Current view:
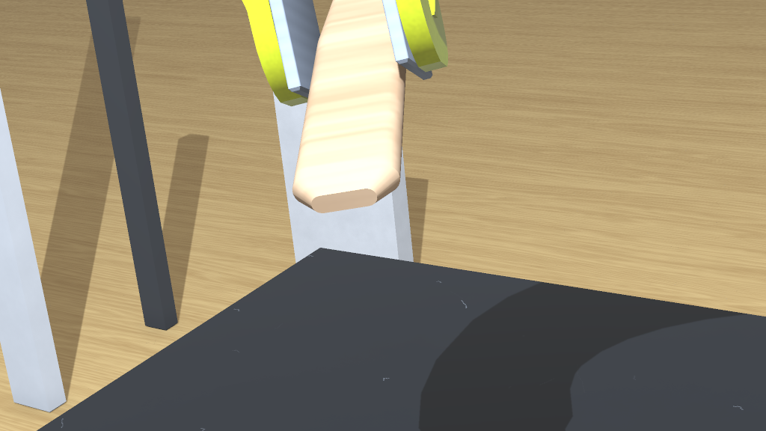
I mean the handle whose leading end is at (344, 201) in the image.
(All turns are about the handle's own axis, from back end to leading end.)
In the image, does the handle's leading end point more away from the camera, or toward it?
Toward
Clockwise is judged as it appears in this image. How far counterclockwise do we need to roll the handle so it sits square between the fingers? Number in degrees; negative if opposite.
+4.9
